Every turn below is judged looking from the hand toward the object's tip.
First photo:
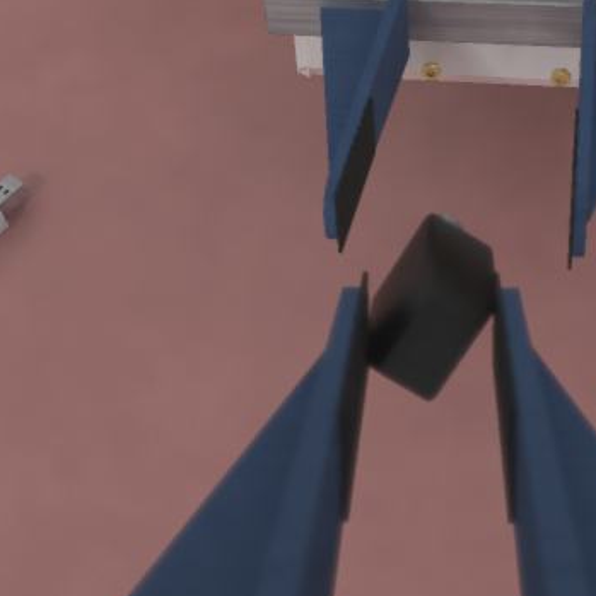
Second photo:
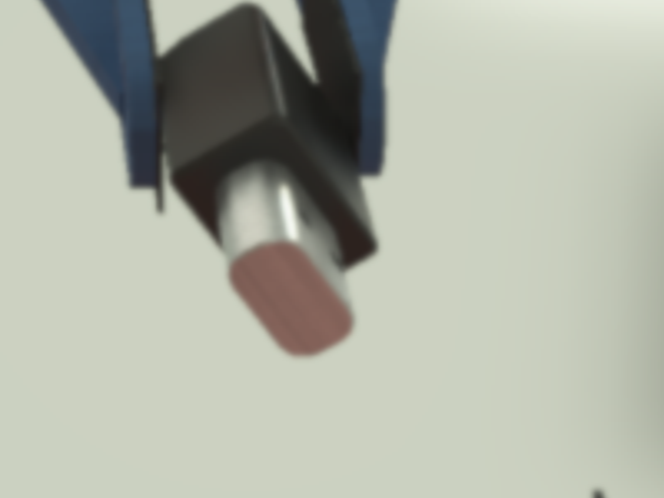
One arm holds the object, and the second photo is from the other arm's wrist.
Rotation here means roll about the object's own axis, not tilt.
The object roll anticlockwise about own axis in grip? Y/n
No

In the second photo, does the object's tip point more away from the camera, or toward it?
Toward

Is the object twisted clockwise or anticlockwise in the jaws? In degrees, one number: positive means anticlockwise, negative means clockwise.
-32
